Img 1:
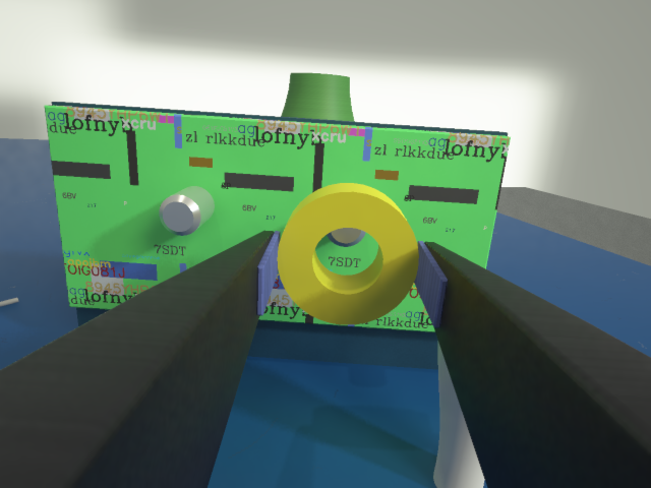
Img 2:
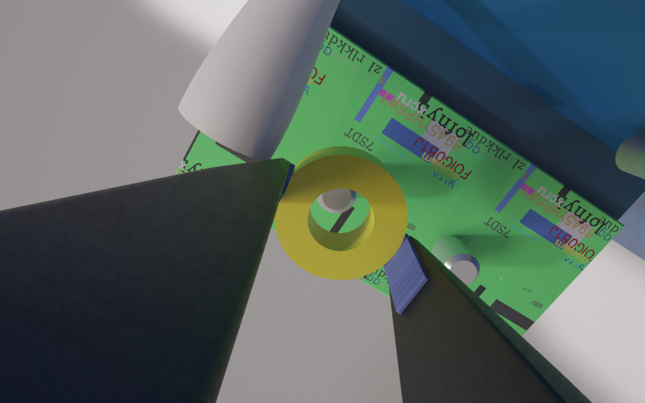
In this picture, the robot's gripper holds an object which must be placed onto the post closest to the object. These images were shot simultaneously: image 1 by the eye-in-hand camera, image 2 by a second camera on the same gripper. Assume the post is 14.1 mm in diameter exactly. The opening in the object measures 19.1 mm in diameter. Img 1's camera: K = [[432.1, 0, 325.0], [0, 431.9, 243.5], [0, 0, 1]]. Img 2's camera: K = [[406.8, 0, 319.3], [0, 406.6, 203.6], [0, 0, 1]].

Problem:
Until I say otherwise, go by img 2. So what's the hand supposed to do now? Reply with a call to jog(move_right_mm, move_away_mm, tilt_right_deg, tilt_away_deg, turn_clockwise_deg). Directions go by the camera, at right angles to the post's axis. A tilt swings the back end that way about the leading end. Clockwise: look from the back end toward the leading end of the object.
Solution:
jog(-0.8, 1.2, 0, 0, 0)
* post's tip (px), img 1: [345, 228]
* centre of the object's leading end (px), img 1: [346, 245]
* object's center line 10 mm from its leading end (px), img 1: [347, 256]
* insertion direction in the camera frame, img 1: [0.02, -0.30, 0.95]
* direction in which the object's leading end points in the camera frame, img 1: [0.03, -0.30, 0.95]
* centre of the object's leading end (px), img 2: [339, 205]
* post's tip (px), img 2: [336, 196]
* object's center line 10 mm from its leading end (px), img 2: [340, 215]
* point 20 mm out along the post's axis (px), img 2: [337, 215]
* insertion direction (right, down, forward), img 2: [0.03, -0.31, 0.95]
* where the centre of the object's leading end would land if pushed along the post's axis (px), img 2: [338, 192]
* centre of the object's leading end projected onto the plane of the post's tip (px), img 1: [345, 232]
